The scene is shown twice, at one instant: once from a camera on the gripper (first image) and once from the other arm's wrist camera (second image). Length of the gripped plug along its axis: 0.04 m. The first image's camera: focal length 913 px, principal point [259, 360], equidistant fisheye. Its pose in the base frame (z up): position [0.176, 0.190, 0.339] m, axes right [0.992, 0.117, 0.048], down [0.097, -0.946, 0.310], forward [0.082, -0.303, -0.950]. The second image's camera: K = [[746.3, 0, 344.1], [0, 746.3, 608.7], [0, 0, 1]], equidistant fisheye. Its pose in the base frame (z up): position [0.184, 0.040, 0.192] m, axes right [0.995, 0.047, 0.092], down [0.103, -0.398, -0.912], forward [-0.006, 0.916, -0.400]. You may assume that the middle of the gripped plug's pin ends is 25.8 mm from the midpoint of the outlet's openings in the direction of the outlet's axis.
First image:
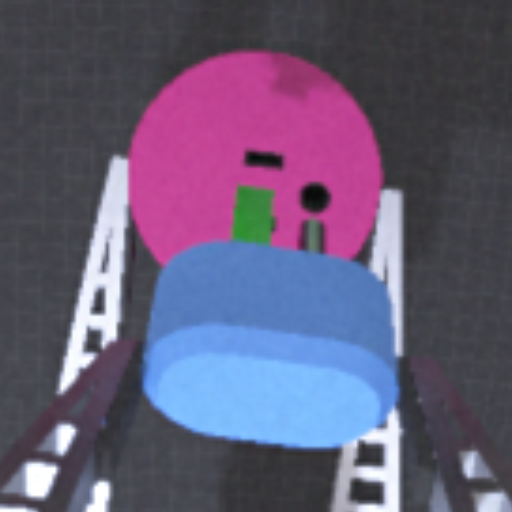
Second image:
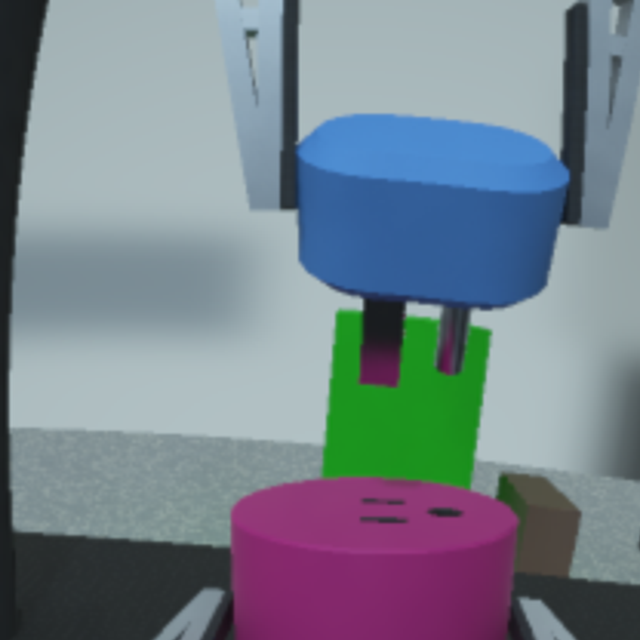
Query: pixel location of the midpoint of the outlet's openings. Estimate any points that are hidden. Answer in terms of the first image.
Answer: [285, 194]
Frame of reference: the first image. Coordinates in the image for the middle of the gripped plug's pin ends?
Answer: [278, 222]
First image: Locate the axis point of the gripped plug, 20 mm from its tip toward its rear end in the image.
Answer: [274, 303]
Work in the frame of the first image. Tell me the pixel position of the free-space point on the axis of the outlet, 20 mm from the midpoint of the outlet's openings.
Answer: [285, 206]
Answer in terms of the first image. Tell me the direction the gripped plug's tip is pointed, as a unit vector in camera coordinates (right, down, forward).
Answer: [0.05, -0.75, 0.66]
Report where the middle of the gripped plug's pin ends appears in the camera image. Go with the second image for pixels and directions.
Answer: [412, 365]
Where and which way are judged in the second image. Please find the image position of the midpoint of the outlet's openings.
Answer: [412, 511]
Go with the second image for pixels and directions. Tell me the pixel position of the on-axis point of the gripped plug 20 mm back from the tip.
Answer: [423, 259]
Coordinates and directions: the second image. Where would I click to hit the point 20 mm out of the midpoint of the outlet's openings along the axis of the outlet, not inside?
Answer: [416, 398]
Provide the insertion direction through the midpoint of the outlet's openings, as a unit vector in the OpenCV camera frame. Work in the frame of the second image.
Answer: [-0.01, 0.92, 0.38]
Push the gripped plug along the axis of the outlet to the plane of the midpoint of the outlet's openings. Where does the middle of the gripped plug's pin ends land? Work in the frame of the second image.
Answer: [407, 514]
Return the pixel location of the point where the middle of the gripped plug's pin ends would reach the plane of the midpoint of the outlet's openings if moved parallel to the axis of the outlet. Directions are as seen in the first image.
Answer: [279, 204]
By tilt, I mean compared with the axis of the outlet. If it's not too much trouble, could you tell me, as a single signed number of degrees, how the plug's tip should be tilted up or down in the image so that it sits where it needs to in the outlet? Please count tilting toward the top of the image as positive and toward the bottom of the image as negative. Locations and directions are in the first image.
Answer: -32°
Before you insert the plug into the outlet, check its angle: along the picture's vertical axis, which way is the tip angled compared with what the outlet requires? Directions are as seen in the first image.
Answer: Up
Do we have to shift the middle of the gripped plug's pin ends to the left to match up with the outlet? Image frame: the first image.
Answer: No
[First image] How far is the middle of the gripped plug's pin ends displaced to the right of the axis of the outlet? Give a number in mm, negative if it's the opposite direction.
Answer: -1
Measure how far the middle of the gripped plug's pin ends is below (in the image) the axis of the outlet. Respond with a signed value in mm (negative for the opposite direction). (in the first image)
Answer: +2
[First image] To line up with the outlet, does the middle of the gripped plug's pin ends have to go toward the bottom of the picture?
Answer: No
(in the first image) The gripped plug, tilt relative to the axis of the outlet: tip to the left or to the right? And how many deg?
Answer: 2 degrees right
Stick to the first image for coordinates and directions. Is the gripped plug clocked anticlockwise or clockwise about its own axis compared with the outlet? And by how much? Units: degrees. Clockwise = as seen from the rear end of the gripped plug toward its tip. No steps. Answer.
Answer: 3 degrees clockwise
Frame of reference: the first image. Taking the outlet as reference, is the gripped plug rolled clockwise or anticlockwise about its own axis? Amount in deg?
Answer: 3 degrees clockwise
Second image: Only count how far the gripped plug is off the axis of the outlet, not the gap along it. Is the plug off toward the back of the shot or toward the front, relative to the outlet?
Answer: Toward the front
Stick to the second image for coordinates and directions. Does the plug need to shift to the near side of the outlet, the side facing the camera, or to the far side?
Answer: far
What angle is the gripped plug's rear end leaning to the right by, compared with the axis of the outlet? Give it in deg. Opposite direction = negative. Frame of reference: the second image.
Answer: +4
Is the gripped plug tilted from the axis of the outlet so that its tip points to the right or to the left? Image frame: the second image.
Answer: Left
